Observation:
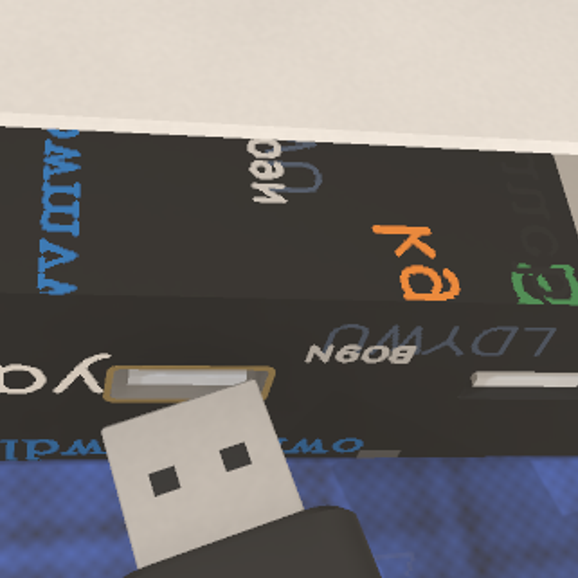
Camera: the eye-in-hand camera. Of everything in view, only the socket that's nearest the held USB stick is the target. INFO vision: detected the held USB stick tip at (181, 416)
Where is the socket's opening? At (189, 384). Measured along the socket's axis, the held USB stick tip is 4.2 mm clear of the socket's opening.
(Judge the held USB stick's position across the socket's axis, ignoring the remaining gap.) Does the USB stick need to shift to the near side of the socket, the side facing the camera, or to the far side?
far
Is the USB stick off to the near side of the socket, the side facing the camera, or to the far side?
near
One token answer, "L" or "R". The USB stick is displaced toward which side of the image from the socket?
L
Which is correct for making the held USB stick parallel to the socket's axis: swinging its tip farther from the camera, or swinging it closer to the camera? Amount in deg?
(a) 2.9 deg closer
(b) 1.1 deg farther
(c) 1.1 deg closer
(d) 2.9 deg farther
a
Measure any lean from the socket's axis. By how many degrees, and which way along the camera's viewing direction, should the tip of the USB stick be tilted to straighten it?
2.9° toward the camera
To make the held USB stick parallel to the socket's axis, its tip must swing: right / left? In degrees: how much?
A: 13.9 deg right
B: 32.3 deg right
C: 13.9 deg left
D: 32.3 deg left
A
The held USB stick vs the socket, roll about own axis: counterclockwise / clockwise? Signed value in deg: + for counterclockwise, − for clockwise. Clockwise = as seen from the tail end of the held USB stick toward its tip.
11.8
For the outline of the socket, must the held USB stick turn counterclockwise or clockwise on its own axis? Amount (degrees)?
Clockwise, 11.8 deg
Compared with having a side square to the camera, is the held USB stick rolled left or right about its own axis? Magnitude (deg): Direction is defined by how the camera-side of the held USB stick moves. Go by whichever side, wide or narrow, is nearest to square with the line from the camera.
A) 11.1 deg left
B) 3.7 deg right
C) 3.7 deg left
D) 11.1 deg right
B
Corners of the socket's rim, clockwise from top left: (114, 368), (269, 370), (259, 398), (109, 398)
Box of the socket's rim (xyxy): [109, 368, 269, 398]
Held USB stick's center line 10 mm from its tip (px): (220, 537)
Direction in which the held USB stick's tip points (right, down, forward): [-0.34, -0.68, 0.65]
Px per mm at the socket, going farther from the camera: 6.1
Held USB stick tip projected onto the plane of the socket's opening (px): (179, 366)
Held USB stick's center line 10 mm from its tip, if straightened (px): (186, 547)
